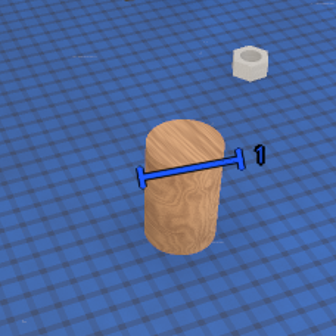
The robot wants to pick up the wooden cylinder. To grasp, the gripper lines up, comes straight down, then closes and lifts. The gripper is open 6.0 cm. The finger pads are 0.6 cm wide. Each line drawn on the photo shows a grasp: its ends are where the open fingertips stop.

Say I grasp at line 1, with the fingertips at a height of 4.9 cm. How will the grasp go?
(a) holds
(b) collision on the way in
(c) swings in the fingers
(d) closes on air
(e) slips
a
